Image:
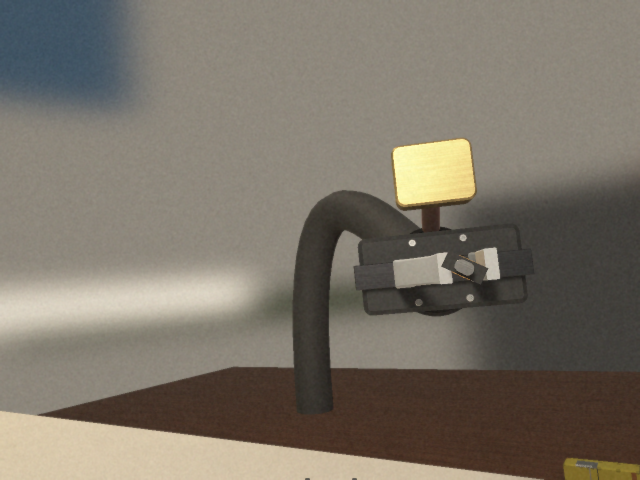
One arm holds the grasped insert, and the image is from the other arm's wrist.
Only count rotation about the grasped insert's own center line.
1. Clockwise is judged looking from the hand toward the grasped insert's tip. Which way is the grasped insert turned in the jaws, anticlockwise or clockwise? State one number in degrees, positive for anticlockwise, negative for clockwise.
30.9
